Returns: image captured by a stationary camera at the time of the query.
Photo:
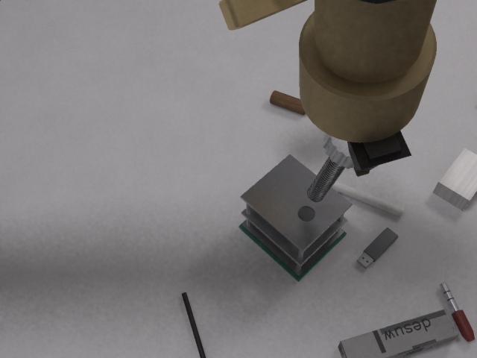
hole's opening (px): [306, 213]
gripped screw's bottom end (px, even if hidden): [315, 194]
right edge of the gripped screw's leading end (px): [322, 196]
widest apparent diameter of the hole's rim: 18 px
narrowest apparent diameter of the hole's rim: 15 px
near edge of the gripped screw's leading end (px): [313, 201]
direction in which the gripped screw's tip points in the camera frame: [-0.17, 0.46, 0.87]
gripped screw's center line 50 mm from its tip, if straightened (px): [320, 163]
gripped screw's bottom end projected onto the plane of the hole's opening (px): [312, 212]
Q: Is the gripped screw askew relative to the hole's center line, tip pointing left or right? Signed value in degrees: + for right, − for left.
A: -12
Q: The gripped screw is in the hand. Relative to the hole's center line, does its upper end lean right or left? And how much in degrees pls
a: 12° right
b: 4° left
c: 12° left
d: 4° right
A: a
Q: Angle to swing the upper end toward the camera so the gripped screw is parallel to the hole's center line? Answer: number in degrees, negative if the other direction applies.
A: -2
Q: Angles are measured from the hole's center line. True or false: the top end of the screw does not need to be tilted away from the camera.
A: False
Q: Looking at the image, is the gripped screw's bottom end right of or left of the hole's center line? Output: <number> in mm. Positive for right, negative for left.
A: 4.8
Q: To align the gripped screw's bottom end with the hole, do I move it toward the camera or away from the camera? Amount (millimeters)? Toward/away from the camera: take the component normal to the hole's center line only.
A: toward, 2.6 mm
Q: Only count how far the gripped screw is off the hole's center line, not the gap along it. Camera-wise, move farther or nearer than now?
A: Nearer
